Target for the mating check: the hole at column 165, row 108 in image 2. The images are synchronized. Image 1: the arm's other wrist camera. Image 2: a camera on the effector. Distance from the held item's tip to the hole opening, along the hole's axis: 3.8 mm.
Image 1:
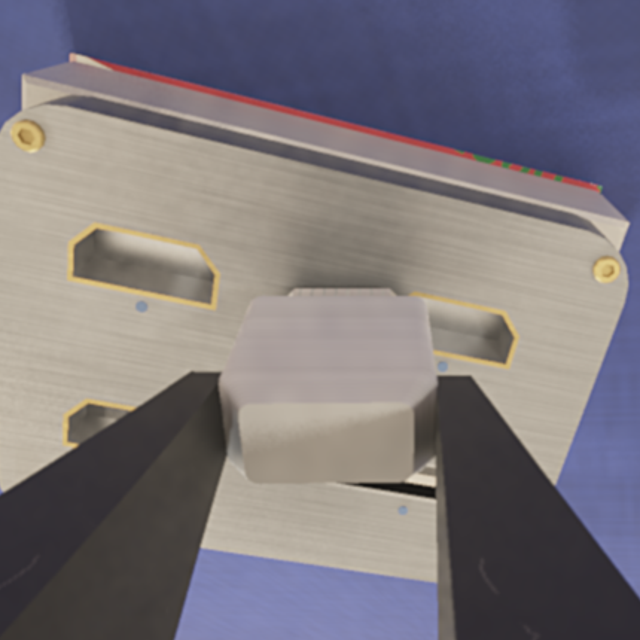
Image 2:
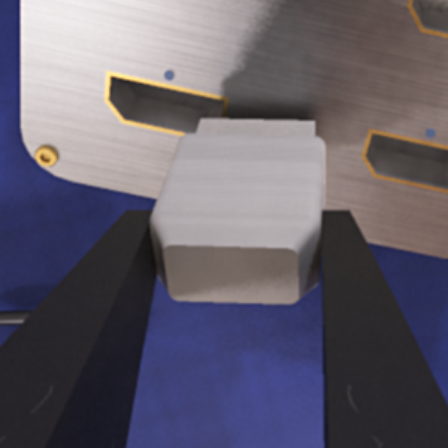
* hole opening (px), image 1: (452, 329)
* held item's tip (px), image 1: (343, 313)
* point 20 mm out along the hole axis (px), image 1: (462, 379)
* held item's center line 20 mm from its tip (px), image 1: (337, 364)
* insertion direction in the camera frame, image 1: [-0.07, -0.48, 0.87]
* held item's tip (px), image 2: (258, 139)
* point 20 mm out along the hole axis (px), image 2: (143, 159)
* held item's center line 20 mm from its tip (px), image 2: (247, 194)
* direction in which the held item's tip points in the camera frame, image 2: [0.05, -0.60, 0.80]
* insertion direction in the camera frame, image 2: [0.05, -0.60, 0.80]
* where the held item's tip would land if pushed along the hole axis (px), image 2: (260, 130)
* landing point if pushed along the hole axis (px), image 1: (344, 305)
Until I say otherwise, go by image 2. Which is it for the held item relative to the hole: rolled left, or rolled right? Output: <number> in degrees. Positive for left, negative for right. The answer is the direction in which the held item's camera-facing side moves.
12.6
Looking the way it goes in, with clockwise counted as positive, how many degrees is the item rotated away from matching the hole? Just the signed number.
-12.6
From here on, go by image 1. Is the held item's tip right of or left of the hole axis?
left
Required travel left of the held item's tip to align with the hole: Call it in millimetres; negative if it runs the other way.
-18.9
